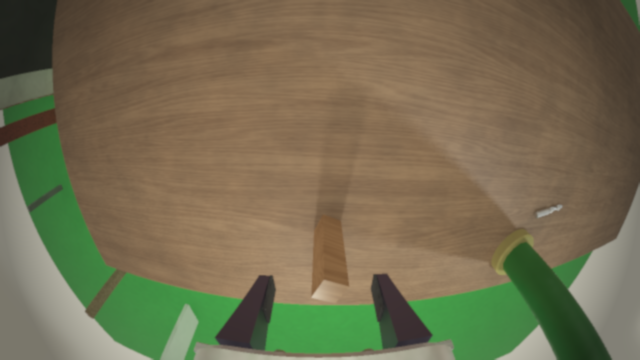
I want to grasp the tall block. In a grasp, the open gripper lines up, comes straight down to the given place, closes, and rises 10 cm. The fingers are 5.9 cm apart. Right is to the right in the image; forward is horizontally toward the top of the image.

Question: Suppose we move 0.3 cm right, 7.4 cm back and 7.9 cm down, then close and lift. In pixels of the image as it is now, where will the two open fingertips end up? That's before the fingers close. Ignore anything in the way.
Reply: (297, 272) and (353, 271)

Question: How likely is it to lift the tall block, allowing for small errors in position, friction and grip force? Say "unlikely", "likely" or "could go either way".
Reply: unlikely
